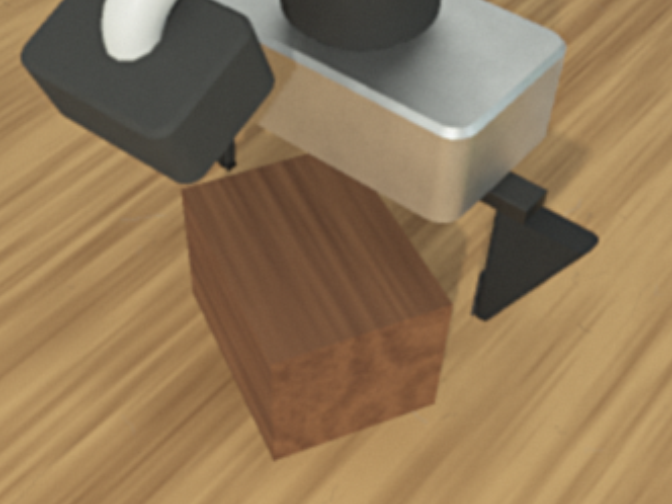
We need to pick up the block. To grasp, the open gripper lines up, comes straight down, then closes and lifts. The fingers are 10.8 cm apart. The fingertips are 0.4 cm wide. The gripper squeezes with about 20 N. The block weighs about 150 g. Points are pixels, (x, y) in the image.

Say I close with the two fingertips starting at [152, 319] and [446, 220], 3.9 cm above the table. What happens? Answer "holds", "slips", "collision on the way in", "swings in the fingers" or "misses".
holds
